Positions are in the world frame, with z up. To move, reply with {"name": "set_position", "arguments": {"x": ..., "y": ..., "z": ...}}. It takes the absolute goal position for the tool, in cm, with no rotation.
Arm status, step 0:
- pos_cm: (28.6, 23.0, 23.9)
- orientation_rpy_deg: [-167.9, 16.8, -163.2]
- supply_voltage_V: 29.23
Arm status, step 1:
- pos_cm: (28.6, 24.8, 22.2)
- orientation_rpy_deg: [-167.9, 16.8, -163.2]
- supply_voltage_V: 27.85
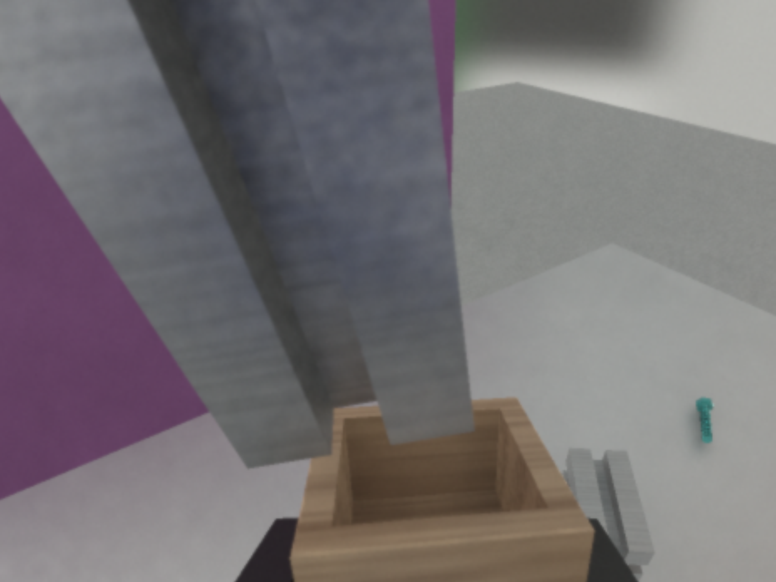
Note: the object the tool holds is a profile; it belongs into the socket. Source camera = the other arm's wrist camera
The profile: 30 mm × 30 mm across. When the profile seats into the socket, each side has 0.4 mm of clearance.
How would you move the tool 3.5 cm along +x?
{"name": "set_position", "arguments": {"x": 32.1, "y": 24.8, "z": 22.2}}
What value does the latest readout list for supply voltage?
27.85 V
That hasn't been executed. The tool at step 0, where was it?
(28.6, 23.0, 23.9)
